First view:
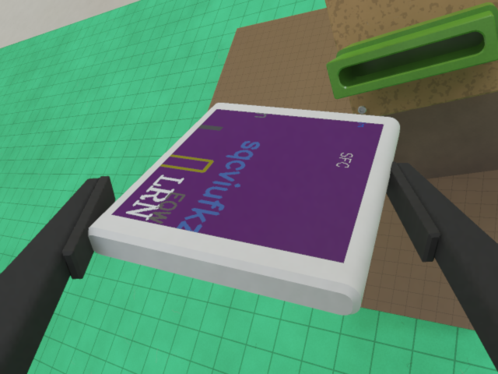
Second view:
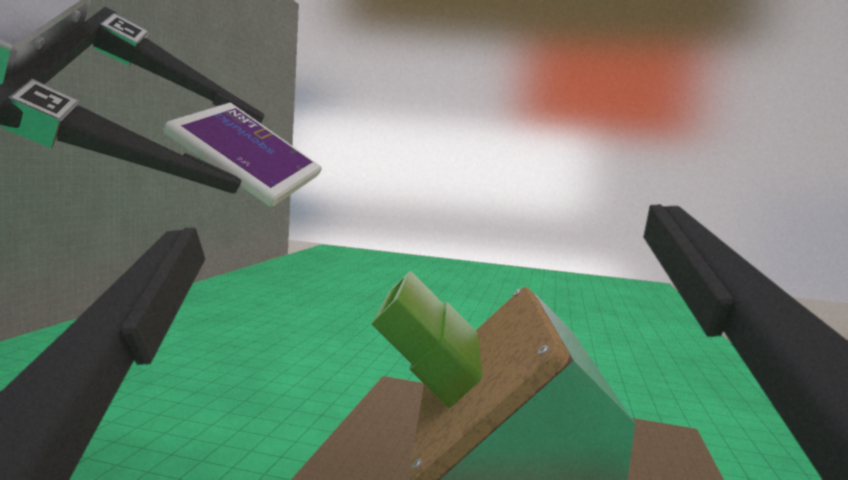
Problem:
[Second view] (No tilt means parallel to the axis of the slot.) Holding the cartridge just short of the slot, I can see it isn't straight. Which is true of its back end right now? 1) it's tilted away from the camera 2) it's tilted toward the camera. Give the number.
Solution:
1

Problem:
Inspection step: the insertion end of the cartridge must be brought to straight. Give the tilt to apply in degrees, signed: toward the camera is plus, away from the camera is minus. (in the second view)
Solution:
-3°

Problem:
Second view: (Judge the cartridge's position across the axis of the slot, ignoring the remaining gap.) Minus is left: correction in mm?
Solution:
-5 mm

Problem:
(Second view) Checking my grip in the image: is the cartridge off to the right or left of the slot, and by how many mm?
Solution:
Right, 5 mm

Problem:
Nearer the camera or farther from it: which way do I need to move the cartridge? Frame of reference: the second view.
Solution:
Nearer the camera.

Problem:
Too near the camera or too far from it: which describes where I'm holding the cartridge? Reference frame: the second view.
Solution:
Too far from it.

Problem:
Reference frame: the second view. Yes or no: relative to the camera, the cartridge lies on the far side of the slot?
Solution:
Yes

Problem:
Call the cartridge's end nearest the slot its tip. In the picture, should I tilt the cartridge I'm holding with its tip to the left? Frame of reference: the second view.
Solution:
Yes

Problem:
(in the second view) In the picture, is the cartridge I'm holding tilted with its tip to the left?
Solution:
No

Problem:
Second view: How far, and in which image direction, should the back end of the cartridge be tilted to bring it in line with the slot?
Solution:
10° to the right
